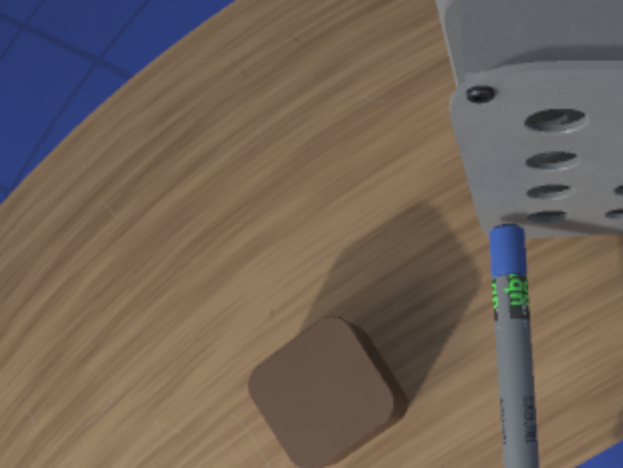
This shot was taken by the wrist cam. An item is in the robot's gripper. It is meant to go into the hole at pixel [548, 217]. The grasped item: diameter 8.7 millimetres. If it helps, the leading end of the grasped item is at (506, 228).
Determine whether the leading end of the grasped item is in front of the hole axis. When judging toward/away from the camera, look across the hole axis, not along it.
Yes
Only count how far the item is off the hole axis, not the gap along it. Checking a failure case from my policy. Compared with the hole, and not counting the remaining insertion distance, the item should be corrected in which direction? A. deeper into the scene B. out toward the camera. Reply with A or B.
A
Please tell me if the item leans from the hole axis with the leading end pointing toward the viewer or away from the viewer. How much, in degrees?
Away, 2°
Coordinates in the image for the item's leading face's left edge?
(493, 229)
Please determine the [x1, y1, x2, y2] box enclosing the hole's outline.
[527, 210, 568, 222]
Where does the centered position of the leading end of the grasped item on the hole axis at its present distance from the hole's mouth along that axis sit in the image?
(549, 228)
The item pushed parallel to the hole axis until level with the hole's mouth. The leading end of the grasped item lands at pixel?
(505, 216)
